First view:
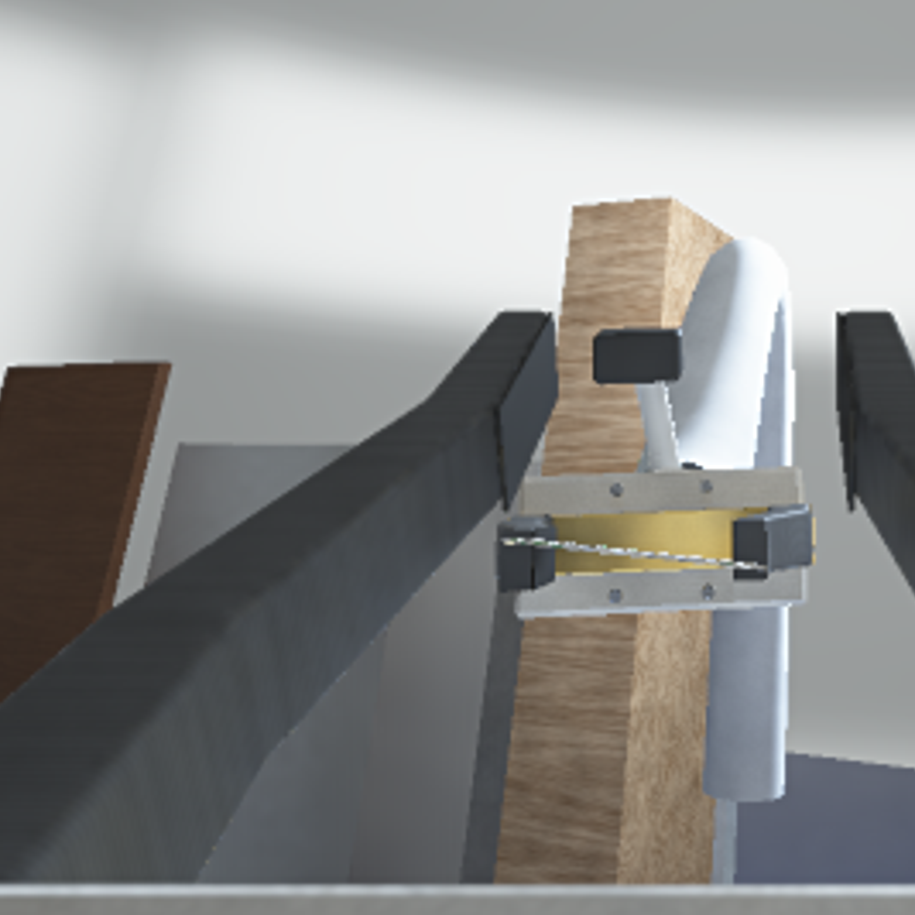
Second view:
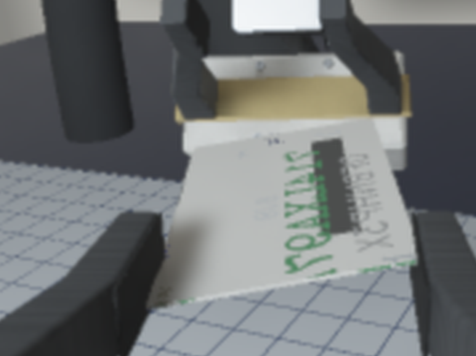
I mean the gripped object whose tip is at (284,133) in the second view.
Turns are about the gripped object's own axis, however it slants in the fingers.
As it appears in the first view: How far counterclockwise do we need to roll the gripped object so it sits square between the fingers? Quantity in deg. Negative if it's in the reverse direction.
+8
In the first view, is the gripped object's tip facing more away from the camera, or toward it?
toward
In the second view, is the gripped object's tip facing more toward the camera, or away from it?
away
